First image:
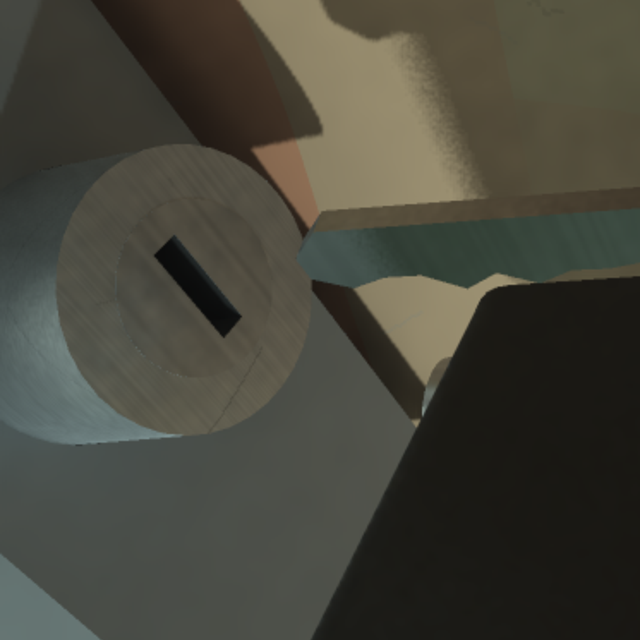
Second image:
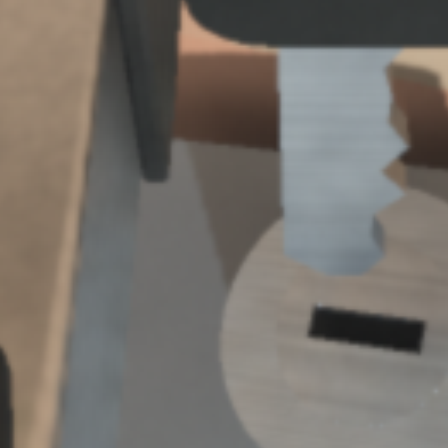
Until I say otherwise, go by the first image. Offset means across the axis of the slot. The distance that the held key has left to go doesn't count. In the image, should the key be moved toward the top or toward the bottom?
Bottom
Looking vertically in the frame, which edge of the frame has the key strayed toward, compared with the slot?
The top edge
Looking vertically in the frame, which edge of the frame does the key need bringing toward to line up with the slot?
The bottom edge
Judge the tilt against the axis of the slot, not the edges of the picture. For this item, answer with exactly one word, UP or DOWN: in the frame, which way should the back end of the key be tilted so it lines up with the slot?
UP
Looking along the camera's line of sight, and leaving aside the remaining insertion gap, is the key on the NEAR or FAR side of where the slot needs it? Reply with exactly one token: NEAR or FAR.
FAR
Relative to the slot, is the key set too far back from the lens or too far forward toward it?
Too far back from the lens, 1.6 mm.
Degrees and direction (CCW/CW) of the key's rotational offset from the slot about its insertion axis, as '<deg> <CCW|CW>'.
12 CCW
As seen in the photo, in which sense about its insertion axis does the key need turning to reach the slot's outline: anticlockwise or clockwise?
clockwise
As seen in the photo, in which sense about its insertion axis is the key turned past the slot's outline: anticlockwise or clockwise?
anticlockwise
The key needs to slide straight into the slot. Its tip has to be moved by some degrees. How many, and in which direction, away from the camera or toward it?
14 degrees, away from the camera.
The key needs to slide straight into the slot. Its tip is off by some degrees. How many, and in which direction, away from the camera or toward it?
14 degrees, toward the camera.
